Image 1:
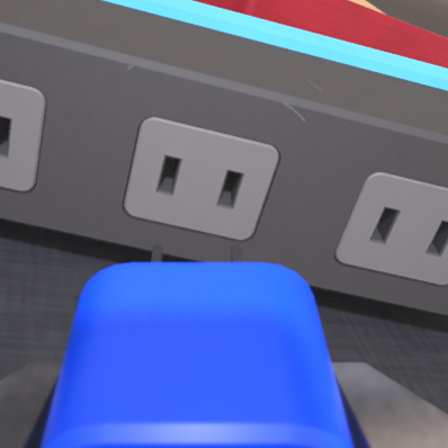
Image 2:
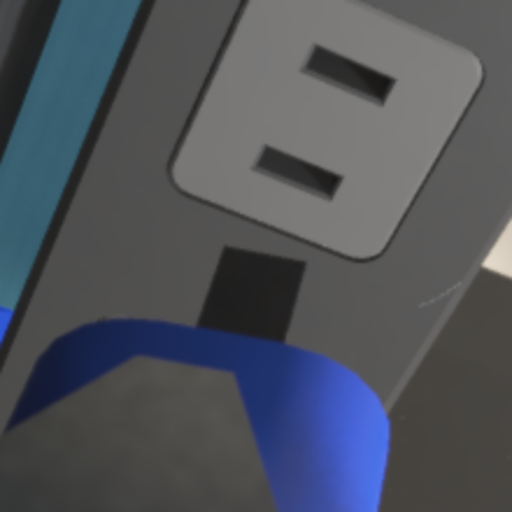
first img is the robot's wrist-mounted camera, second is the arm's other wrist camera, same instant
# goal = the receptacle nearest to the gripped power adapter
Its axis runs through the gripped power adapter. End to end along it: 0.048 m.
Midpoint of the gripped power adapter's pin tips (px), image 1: (196, 260)
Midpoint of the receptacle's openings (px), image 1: (199, 182)
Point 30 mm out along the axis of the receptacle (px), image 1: (198, 262)
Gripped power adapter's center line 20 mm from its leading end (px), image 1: (196, 338)
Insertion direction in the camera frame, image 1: [0.01, -0.52, 0.85]
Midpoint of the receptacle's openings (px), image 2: (322, 125)
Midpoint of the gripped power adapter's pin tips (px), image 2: (256, 317)
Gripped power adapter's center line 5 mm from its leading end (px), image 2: (242, 361)
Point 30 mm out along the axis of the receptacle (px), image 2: (262, 341)
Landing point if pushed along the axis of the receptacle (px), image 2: (312, 121)
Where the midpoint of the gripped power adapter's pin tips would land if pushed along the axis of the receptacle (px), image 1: (198, 187)
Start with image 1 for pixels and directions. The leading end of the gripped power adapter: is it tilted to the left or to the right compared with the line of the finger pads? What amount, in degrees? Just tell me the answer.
0°
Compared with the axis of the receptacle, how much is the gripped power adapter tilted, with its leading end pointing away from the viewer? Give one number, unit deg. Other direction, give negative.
-1
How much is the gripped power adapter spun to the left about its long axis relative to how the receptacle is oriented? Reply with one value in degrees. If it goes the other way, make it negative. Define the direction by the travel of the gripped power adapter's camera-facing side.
14
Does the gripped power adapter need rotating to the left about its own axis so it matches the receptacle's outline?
No
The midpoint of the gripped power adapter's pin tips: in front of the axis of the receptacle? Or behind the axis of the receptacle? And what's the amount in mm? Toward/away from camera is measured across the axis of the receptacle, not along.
0.9 mm behind
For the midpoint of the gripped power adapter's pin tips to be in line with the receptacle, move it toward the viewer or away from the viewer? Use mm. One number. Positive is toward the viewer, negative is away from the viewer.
0.9
